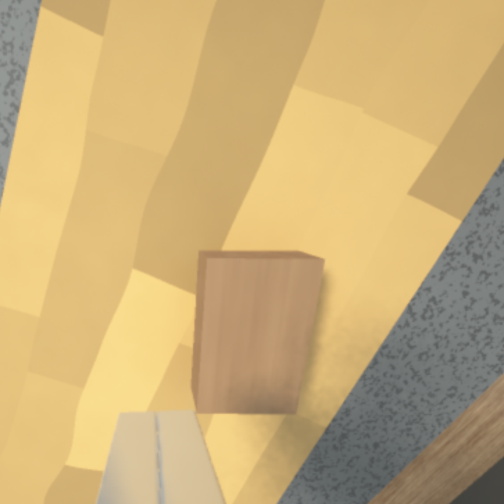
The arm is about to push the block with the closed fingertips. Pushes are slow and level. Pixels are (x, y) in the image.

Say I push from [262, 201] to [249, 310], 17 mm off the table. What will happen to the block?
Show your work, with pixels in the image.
In the image, it goes mostly down.
The center of mass is at [247, 332].
The push's line passes through the center of mass.
Pushing down, through the center of mass, slides it with almost no turn.
Answer: It slides along with almost no turn.
